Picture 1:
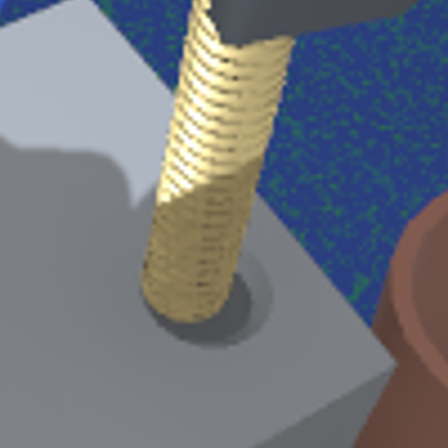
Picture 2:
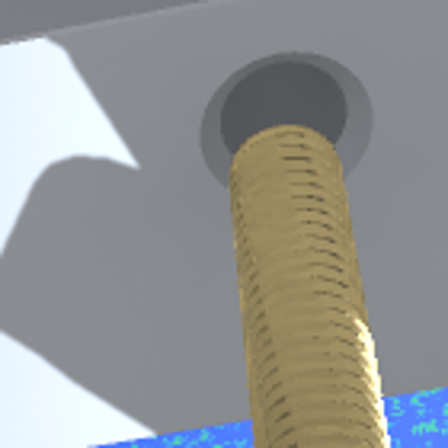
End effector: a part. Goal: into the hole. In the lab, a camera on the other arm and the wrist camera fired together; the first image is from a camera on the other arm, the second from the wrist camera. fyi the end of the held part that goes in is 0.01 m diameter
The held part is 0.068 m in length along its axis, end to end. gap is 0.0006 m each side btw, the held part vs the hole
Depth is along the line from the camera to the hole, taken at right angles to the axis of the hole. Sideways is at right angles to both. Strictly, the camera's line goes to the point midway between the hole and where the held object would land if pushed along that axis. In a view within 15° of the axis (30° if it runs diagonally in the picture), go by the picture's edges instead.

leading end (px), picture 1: (184, 287)
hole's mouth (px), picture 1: (206, 289)
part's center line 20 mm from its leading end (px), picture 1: (211, 169)
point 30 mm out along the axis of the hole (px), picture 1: (261, 120)
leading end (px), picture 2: (284, 170)
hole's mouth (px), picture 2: (286, 129)
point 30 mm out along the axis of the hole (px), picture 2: (338, 332)
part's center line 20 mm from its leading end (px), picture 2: (302, 304)
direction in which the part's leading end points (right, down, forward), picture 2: [0.04, -0.67, 0.74]
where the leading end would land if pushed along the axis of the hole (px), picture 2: (281, 160)
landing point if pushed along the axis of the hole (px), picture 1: (181, 295)

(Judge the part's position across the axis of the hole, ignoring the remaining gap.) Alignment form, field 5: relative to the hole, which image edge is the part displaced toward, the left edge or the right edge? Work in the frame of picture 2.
Left edge

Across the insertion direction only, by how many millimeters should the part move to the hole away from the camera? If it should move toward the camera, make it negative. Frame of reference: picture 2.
-2.9 mm

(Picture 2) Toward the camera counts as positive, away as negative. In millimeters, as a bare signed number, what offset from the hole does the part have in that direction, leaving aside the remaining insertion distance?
-2.9

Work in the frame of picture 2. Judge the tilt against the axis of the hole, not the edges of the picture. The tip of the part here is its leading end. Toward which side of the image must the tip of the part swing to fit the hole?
Left

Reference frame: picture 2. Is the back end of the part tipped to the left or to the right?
left
